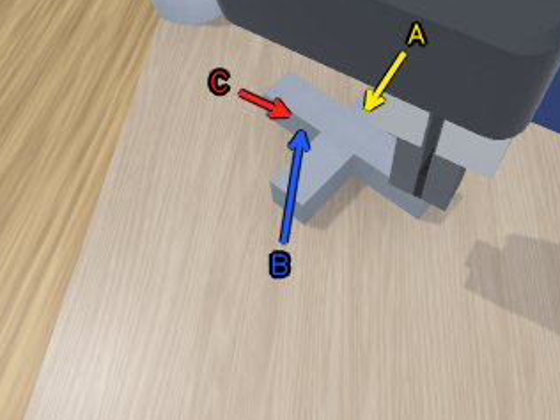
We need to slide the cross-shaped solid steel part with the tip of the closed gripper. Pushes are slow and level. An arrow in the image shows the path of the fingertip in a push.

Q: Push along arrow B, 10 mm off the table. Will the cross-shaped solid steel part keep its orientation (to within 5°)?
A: No.
